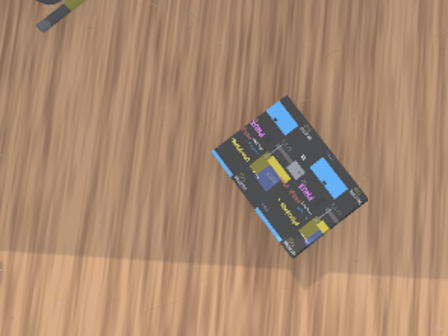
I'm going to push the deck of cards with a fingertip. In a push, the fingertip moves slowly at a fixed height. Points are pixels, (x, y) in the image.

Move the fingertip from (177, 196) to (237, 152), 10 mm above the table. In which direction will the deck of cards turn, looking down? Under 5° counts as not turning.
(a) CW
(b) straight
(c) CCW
a
